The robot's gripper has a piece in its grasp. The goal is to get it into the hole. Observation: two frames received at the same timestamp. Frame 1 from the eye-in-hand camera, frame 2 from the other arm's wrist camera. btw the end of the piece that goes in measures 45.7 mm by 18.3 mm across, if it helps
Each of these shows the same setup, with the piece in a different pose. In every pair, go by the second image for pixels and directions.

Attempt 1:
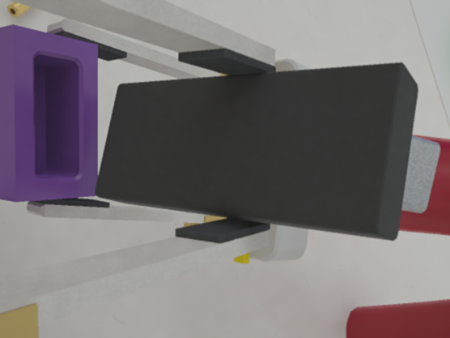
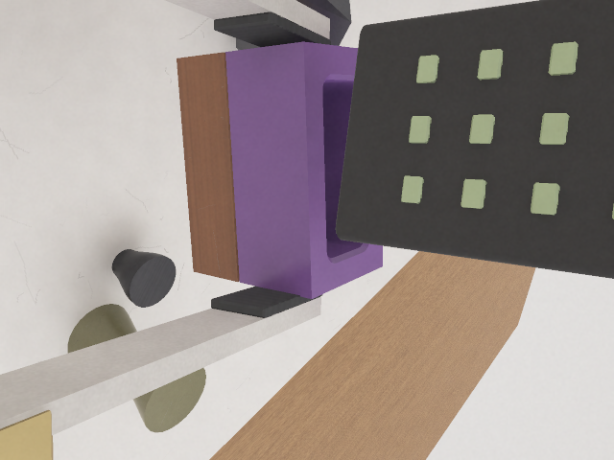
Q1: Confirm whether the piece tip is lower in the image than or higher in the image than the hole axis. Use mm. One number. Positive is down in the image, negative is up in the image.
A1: -7.5

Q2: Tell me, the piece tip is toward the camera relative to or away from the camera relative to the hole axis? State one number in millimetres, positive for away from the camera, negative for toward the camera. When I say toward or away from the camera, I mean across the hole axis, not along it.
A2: -17.8

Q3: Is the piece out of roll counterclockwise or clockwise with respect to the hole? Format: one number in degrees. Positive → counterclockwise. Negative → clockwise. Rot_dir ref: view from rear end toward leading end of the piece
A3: -15

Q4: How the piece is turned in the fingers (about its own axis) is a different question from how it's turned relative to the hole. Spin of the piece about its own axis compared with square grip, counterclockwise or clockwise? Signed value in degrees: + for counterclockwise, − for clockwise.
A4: -15
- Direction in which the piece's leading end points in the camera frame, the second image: [-0.78, -0.11, 0.61]

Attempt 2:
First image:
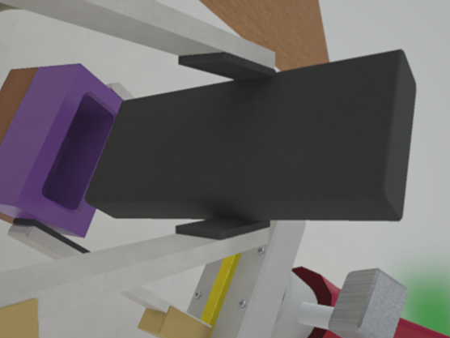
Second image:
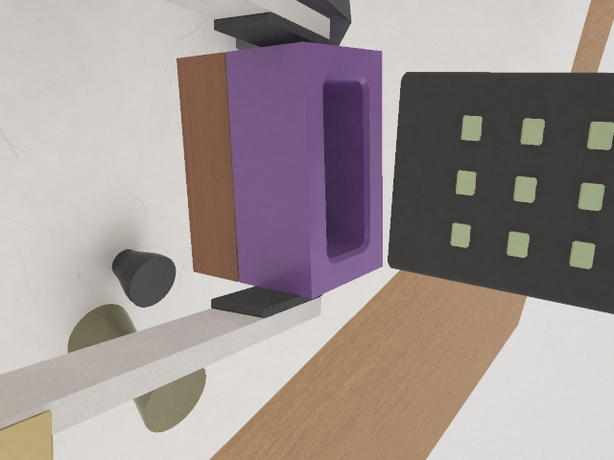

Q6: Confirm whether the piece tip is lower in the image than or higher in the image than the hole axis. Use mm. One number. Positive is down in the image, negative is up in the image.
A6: -0.2

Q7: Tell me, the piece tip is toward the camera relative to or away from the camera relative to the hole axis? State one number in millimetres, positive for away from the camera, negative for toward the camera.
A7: -2.6

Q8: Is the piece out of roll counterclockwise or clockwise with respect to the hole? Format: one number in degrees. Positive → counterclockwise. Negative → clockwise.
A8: -2

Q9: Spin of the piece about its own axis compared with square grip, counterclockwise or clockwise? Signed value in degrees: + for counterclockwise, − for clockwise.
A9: -29
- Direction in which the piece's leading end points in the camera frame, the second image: [-0.84, -0.15, 0.52]

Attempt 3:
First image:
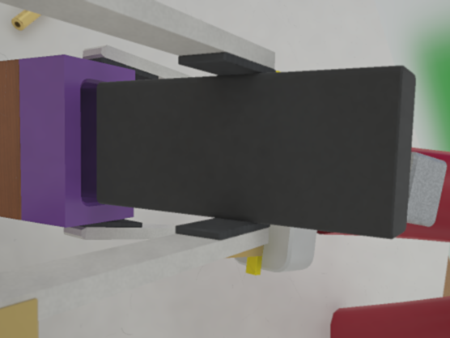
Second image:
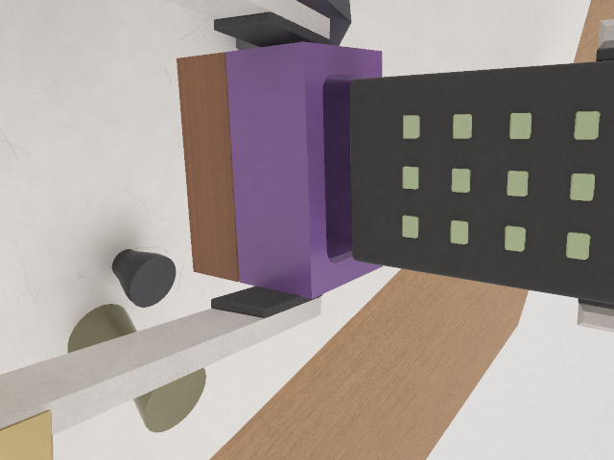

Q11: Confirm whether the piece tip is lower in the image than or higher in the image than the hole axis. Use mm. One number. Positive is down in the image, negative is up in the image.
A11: 0.0

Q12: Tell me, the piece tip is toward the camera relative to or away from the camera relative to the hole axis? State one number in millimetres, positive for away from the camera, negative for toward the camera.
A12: 0.0

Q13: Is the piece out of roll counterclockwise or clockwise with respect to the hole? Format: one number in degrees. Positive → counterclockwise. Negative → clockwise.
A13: 0

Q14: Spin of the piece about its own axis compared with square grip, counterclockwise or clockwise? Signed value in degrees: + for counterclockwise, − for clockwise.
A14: 0
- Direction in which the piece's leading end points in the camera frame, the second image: [-0.78, -0.11, 0.61]

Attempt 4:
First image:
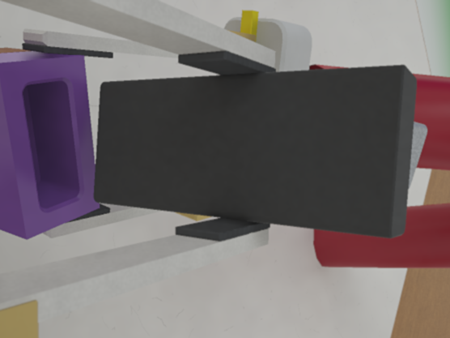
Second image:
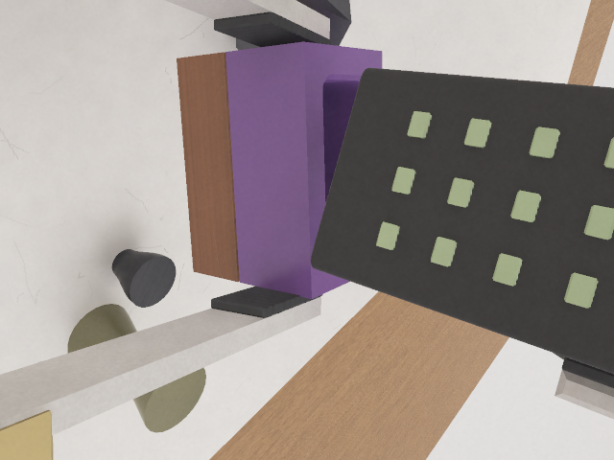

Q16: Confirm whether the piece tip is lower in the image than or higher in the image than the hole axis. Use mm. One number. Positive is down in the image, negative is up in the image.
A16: 1.3

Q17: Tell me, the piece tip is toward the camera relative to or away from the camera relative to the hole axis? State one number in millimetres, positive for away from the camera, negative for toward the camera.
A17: -16.3

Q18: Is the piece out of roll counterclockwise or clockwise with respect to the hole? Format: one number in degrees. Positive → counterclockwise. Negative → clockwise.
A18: -19

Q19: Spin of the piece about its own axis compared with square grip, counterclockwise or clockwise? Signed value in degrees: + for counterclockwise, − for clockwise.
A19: -4
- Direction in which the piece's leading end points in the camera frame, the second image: [-0.78, -0.24, 0.57]
